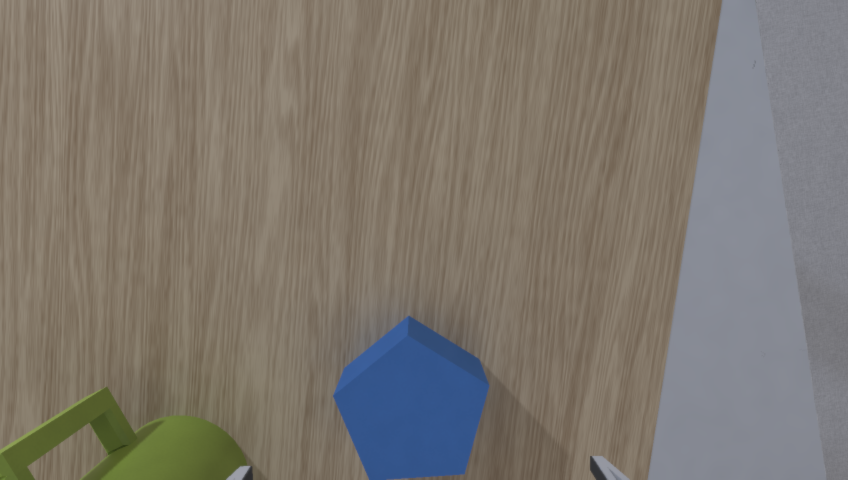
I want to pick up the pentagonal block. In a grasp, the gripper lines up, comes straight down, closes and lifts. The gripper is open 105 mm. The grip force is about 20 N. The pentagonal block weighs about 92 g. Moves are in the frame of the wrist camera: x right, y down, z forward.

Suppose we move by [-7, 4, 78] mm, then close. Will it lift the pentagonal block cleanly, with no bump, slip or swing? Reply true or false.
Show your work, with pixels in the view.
Open fingertips: [296, 401] and [518, 395]
Their height above the table: 16 mm
Way in: clear.
The fingers overlap it by 17 mm from their tips.
Width at the pads: 62 mm
Once gripped, the pads press on it about 20° from head-on.
Weight: about 92 g
Center of mass: [413, 398], 1 mm horizontally from the middle of where it's gripped
The pads can hold that.
Answer: true

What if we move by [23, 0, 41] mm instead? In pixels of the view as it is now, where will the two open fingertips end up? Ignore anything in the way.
[348, 422] and [612, 414]

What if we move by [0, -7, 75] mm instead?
[310, 380] and [534, 374]

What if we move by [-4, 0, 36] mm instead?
[275, 427] and [546, 419]
